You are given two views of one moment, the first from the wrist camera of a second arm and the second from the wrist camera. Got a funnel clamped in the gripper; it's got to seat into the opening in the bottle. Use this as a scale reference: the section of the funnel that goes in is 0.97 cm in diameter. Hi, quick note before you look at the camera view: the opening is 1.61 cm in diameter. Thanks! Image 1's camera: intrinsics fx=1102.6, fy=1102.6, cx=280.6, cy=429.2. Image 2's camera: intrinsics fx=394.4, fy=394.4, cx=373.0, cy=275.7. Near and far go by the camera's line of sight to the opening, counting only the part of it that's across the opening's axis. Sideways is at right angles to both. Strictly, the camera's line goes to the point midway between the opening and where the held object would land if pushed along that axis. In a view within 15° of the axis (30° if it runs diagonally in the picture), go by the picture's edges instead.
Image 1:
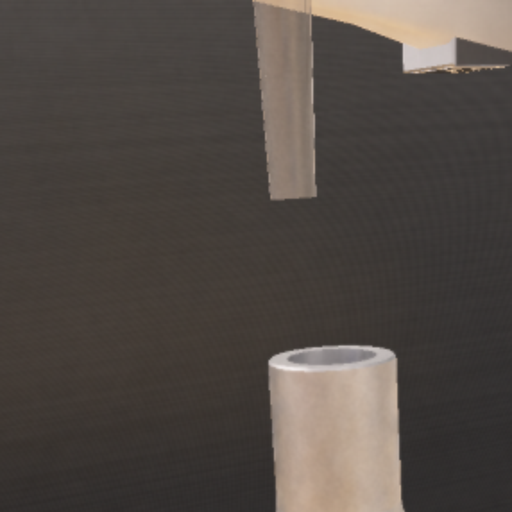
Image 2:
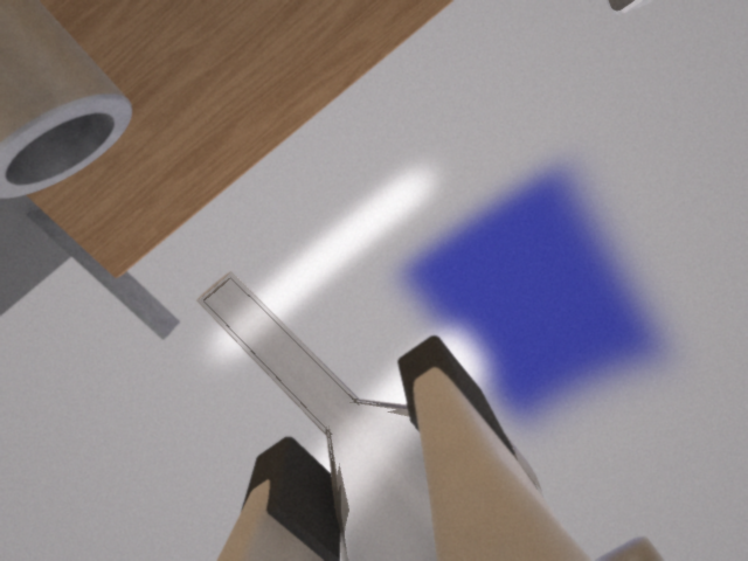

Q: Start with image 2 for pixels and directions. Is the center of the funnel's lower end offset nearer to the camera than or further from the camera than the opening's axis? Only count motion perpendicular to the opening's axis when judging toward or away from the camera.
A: Further
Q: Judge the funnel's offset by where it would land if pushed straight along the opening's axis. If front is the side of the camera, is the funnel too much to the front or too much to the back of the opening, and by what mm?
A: Too much to the back, 5.5 mm.
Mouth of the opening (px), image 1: (331,356)
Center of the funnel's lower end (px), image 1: (293,197)
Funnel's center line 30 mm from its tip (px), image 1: (282,11)
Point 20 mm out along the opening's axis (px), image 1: (326,243)
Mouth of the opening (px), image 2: (64,149)
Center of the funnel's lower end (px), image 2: (213,285)
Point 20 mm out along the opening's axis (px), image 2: (170,255)
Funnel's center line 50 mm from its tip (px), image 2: (382,457)
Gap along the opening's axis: 28.2 mm
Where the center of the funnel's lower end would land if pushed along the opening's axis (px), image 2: (83,153)
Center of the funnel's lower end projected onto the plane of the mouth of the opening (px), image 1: (302,360)
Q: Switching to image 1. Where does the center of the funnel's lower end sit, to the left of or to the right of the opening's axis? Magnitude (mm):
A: Left, 5.3 mm
